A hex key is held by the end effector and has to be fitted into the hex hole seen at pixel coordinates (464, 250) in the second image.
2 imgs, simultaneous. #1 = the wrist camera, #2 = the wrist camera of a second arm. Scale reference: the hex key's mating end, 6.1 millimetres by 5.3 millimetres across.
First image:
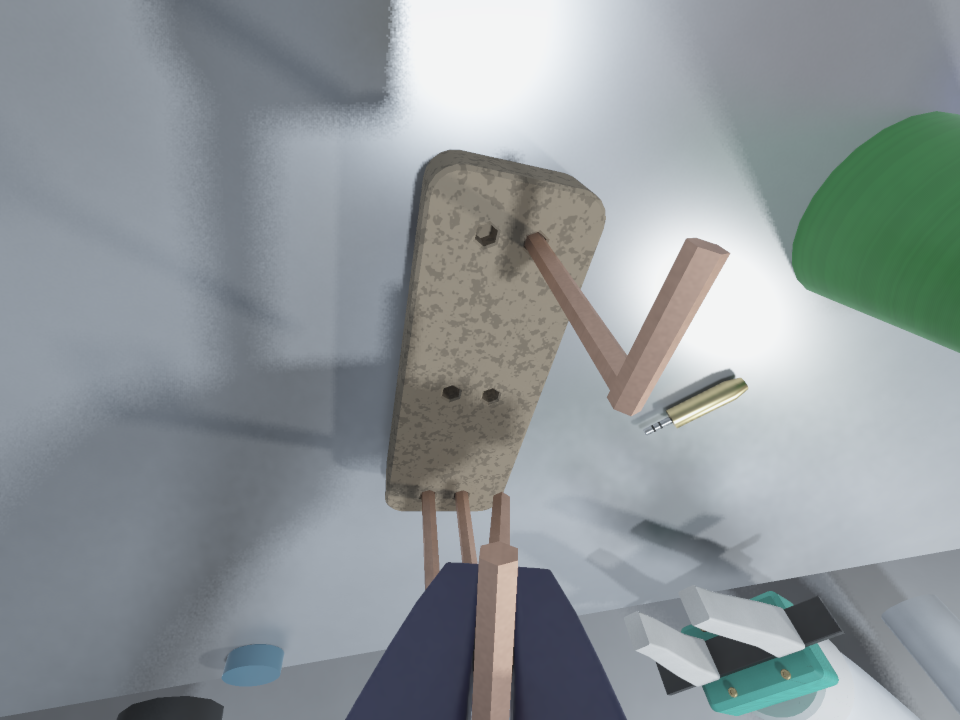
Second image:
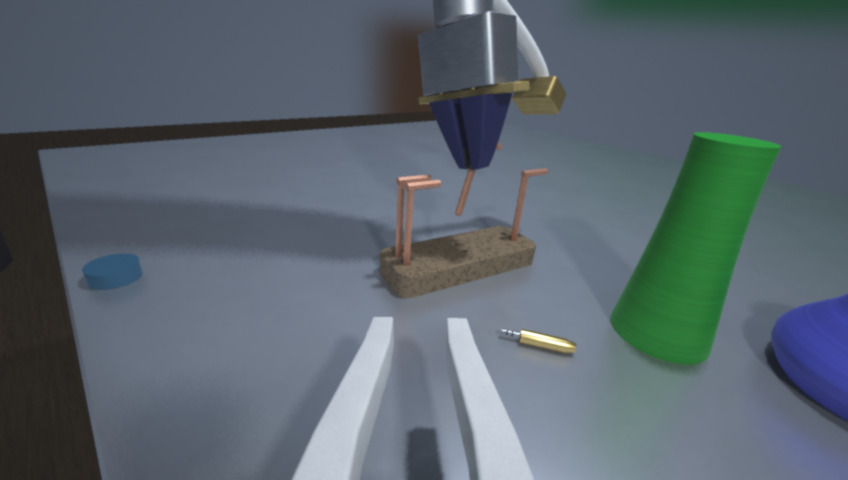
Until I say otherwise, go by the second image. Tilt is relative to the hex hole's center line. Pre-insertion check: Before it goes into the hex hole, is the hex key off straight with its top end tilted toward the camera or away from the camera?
Its top end is tilted 31° away from the camera.
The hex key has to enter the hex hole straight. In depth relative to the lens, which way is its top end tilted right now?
Away from the lens
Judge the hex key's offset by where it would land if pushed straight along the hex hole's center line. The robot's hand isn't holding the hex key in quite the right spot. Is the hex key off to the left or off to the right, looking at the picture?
It's off to the left.
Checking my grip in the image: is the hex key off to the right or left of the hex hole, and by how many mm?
Left, 9.1 mm
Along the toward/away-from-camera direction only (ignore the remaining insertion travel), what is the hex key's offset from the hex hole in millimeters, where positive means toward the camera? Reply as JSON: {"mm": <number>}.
{"mm": 7.4}
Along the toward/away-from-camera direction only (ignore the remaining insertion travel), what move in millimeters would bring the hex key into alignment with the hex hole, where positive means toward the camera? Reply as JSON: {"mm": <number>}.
{"mm": -7.4}
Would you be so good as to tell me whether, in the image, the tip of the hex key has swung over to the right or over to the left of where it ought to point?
It has swung 10° over to the left.
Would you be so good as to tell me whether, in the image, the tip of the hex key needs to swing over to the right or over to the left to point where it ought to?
It needs to swing 10° over to the right.
